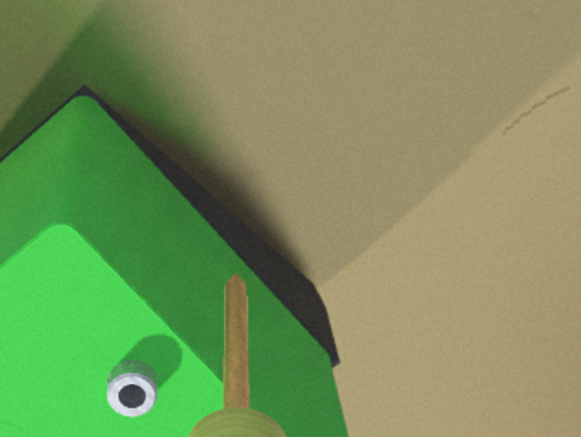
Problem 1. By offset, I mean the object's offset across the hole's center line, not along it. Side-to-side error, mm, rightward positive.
13.4 mm
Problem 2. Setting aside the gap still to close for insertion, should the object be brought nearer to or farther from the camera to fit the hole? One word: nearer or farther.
farther
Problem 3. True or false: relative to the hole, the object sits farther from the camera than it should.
False
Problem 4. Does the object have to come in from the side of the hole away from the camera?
No
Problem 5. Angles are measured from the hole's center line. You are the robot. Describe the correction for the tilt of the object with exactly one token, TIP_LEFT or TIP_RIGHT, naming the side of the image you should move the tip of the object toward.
TIP_LEFT
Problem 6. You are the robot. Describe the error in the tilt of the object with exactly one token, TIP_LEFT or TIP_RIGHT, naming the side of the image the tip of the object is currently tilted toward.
TIP_RIGHT
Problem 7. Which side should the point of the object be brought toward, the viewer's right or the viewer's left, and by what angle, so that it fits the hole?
The viewer's left, 3°
